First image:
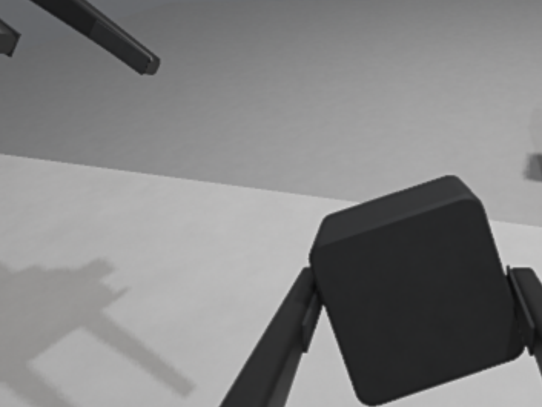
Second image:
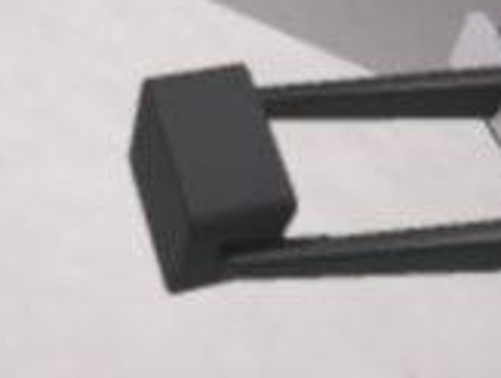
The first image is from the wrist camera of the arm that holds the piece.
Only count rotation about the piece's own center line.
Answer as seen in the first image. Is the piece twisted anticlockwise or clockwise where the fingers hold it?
anticlockwise
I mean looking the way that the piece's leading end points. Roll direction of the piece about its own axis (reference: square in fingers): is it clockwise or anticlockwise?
anticlockwise
